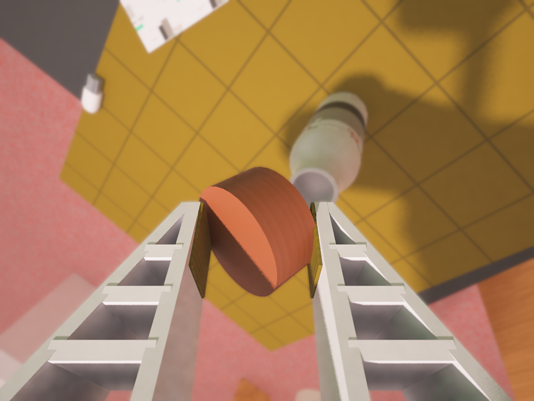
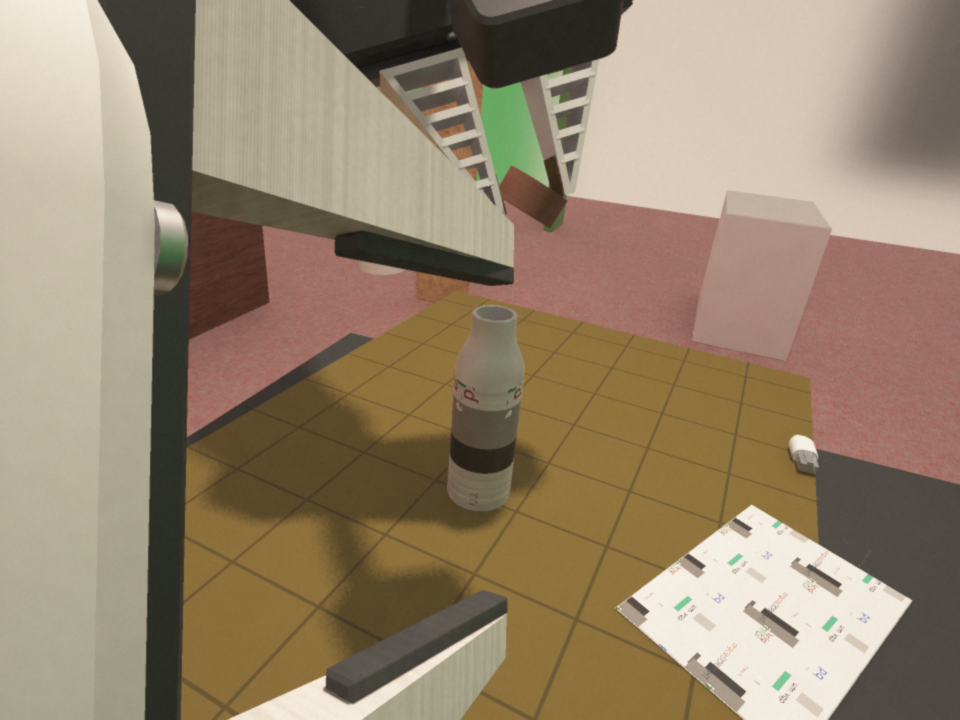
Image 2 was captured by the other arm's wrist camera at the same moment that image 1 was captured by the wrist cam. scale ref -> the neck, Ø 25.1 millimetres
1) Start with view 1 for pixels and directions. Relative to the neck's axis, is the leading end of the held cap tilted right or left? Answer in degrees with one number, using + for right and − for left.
26
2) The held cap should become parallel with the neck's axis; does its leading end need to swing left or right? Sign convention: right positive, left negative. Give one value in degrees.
-26
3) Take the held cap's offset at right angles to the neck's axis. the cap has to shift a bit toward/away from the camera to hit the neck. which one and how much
away, 24.6 mm
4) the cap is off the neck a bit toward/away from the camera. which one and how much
toward, 24.6 mm
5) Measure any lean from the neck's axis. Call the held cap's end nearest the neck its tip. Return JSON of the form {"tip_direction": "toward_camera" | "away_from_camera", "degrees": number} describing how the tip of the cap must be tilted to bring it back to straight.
{"tip_direction": "away_from_camera", "degrees": 10}
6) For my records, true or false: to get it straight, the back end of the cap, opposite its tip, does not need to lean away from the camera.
True
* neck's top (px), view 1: (312, 191)
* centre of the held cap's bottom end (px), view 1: (274, 218)
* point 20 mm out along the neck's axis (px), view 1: (303, 213)
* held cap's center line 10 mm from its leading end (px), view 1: (246, 235)
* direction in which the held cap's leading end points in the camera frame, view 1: [0.72, -0.40, 0.57]
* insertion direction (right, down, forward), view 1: [0.31, -0.51, 0.80]
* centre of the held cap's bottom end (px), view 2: (522, 211)
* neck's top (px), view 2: (494, 313)
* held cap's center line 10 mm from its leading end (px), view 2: (534, 191)
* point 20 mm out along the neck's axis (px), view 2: (498, 278)
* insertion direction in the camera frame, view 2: [-0.07, 0.89, 0.45]
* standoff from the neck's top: 62.1 mm
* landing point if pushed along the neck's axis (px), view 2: (509, 332)
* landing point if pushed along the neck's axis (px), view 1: (315, 140)
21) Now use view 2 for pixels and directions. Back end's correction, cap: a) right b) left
b
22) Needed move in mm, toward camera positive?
-24.5 mm
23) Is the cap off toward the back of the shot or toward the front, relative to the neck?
Toward the front
